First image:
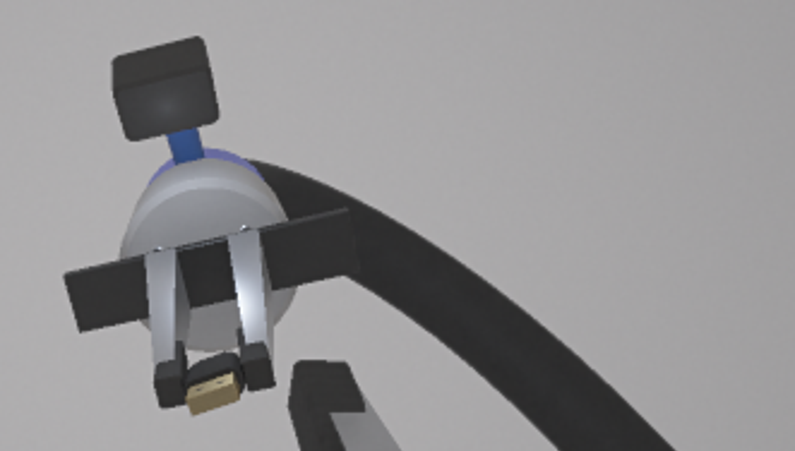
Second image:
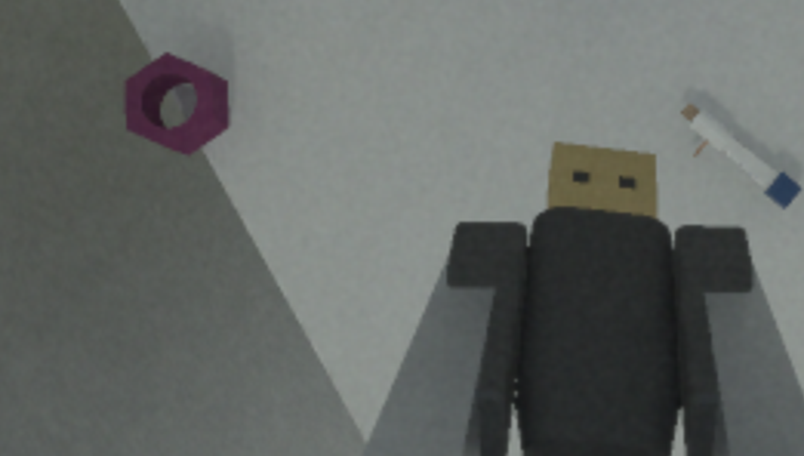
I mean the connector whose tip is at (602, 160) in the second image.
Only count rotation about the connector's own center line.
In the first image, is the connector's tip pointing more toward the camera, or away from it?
toward
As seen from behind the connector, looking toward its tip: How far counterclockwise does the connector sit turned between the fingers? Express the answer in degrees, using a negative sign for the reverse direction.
-8
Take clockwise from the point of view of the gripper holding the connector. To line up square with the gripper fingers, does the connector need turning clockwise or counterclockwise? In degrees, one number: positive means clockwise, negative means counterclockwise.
-8
